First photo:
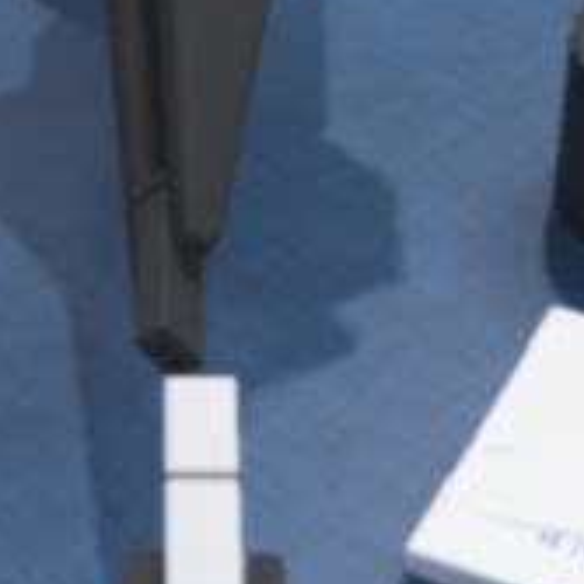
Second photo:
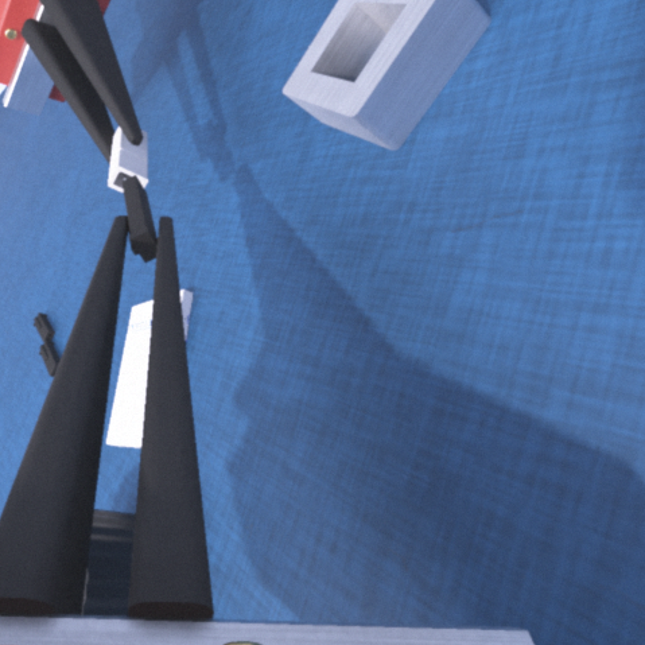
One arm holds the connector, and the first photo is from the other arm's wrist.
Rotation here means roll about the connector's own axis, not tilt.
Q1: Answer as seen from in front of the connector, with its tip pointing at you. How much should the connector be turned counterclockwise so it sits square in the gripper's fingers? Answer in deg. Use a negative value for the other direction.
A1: 25
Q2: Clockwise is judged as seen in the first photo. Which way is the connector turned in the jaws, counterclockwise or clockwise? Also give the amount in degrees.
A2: clockwise, 25 deg
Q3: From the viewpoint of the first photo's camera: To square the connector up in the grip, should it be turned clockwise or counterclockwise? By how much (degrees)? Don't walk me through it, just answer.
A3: counterclockwise, 25 deg
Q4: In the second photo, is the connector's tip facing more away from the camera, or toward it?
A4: away
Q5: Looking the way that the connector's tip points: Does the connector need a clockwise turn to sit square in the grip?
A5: yes
